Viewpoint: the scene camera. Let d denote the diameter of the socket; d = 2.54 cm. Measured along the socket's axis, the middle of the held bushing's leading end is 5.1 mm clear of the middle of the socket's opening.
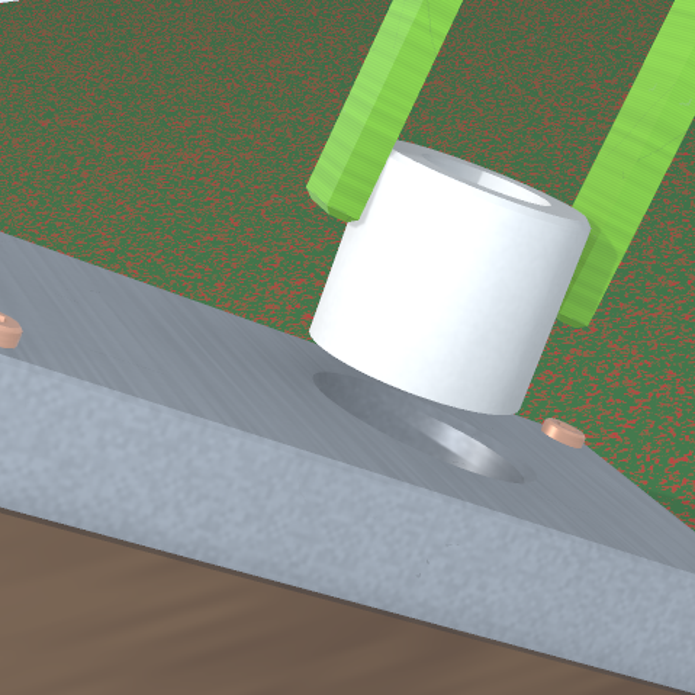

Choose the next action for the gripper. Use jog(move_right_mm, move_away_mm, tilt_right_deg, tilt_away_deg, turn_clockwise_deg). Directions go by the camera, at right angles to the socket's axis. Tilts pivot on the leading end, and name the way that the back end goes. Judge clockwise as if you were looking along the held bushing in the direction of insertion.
jog(3.8, -2.3, 4, 3, 0)
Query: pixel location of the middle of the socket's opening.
[425, 426]
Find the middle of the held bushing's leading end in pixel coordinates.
[415, 368]
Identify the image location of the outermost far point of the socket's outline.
[433, 408]
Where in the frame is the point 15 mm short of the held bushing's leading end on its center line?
[462, 243]
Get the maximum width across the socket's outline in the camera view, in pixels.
227
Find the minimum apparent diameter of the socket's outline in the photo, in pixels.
42
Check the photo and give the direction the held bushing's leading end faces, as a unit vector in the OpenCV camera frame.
[-0.36, 0.89, 0.27]
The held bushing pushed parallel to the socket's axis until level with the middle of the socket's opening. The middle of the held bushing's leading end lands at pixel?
[396, 409]
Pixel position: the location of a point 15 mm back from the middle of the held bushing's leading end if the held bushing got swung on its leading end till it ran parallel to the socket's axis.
[471, 246]
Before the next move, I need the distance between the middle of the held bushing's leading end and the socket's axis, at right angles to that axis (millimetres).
4.4
